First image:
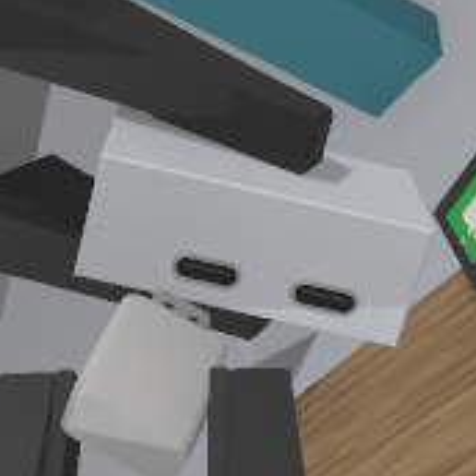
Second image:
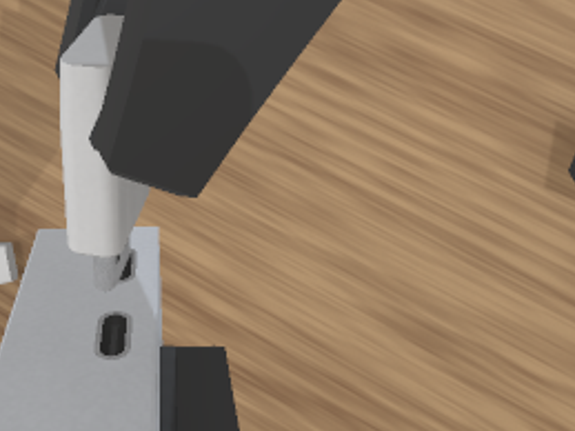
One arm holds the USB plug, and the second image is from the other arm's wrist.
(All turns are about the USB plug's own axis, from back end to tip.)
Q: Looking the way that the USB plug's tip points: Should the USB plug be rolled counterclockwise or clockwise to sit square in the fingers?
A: counterclockwise
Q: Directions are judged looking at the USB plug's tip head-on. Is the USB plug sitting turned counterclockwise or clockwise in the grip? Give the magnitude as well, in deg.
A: counterclockwise, 28.6°
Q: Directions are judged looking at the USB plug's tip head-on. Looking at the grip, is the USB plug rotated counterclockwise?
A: yes
